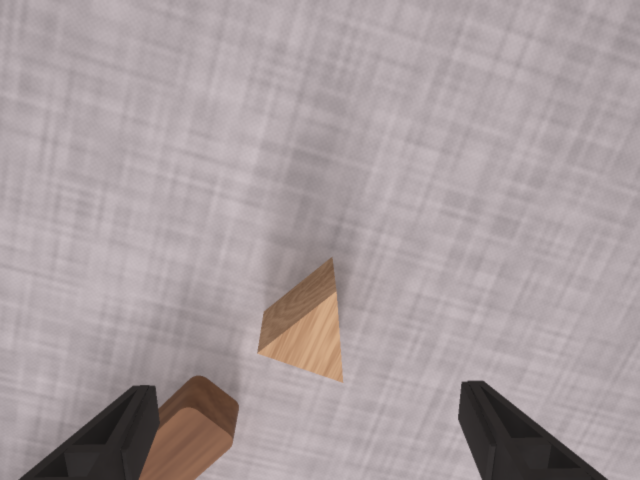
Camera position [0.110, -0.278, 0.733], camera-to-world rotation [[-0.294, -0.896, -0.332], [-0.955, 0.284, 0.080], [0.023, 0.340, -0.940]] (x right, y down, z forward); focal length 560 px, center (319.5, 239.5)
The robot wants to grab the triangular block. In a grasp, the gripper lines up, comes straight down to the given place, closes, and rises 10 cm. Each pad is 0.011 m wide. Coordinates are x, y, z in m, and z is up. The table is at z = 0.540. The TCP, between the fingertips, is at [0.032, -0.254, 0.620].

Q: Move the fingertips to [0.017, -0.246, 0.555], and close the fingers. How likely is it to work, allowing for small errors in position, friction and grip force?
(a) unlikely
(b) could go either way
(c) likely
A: c

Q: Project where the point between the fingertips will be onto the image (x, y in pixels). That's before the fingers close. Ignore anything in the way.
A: [300, 329]

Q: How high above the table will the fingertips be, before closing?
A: 0.015 m

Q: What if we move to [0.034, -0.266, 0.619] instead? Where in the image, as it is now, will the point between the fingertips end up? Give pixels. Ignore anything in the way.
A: [353, 377]

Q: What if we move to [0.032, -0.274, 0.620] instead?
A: [389, 380]

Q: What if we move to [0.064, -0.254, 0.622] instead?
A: [264, 286]

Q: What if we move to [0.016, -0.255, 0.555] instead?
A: [324, 324]

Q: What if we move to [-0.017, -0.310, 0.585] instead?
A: [522, 412]

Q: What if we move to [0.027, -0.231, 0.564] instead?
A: [249, 327]

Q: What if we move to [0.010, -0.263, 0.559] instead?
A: [353, 338]

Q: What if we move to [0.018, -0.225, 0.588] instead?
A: [234, 399]
